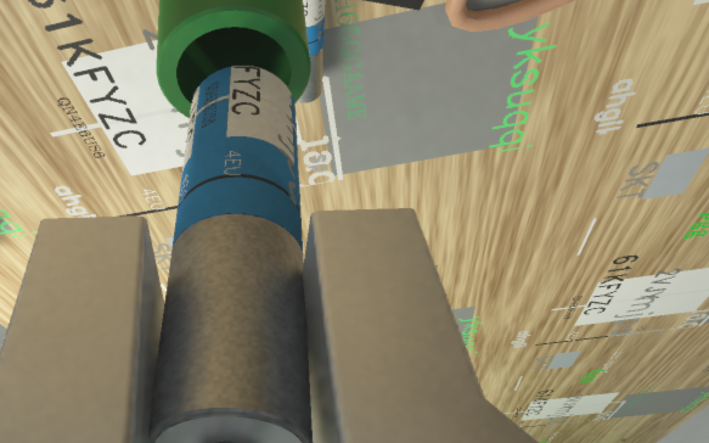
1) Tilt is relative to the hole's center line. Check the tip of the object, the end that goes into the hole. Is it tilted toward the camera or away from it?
Away from it
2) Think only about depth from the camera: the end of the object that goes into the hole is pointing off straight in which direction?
Away from the camera
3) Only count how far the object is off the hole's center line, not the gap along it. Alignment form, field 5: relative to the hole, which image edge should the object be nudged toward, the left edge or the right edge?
Left edge
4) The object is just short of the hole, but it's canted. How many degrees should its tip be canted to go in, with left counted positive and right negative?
+3.1°
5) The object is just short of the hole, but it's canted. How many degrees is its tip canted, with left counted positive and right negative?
-3.1°
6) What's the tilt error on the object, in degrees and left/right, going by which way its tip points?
3.1° right
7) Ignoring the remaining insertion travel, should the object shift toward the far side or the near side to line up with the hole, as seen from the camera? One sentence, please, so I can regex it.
It should shift toward the near side.
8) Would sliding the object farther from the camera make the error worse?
Yes
